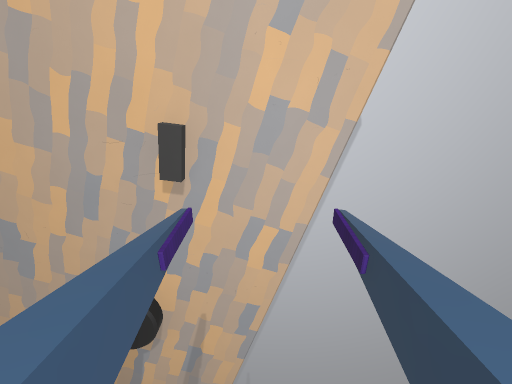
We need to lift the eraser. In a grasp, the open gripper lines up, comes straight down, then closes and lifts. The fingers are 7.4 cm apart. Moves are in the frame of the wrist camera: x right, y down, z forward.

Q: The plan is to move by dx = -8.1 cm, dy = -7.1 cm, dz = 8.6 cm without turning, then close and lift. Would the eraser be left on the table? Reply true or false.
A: false

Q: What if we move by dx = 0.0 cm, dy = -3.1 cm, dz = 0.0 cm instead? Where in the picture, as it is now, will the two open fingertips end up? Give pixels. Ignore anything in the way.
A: (192, 156) and (333, 156)

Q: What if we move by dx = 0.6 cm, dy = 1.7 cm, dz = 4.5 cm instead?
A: (217, 232) and (320, 233)
